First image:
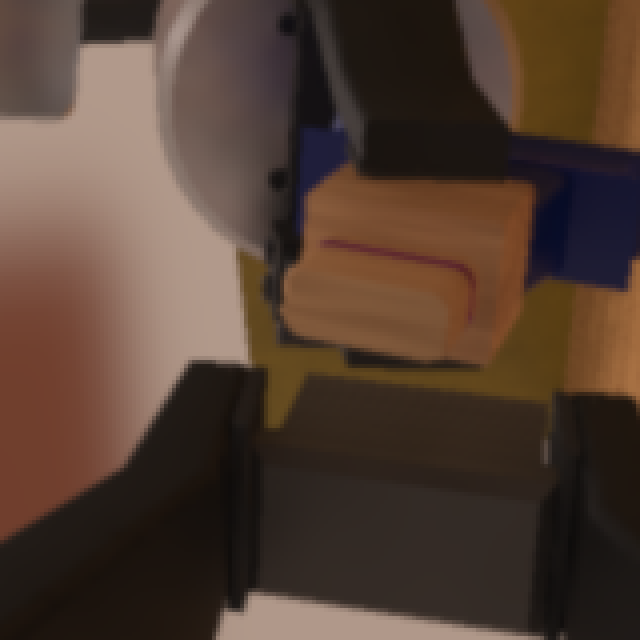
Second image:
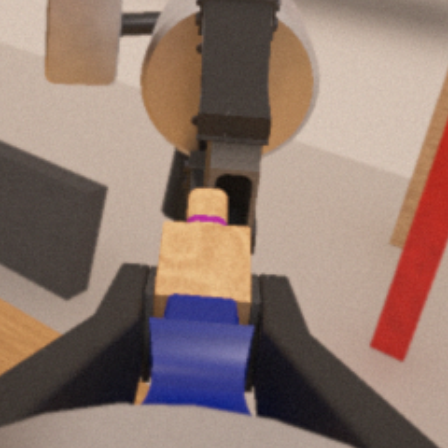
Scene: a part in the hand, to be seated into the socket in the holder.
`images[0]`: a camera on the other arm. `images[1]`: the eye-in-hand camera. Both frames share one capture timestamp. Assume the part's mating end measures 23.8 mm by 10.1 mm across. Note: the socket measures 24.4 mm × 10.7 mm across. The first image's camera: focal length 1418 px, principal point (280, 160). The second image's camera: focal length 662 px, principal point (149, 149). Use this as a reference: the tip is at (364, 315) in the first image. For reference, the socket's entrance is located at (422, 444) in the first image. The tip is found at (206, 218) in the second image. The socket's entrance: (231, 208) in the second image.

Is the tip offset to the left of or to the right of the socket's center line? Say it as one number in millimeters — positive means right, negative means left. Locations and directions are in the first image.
-12.3

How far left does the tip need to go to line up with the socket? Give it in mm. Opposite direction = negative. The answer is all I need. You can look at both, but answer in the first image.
-12.3

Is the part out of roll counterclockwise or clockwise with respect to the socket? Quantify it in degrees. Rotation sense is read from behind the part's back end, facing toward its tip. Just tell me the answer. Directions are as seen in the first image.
Counterclockwise, 1 deg

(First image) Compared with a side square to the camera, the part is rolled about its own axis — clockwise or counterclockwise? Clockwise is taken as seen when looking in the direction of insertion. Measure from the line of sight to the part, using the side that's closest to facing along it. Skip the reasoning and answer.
Clockwise

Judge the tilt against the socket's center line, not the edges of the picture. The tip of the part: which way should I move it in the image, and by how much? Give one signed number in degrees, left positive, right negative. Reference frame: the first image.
-8°

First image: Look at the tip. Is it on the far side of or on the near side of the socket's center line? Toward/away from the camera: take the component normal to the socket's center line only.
Near side

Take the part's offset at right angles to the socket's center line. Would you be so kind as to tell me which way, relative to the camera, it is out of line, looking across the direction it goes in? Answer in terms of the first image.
Toward the camera
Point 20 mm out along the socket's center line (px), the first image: (441, 378)
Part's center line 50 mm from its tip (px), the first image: (454, 215)
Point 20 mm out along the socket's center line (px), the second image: (230, 250)
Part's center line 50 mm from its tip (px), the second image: (196, 382)
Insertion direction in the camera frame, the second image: [0.11, -0.53, 0.84]
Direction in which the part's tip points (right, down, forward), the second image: [0.11, -0.64, 0.76]
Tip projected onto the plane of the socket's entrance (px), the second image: (209, 177)
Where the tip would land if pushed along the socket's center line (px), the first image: (336, 375)
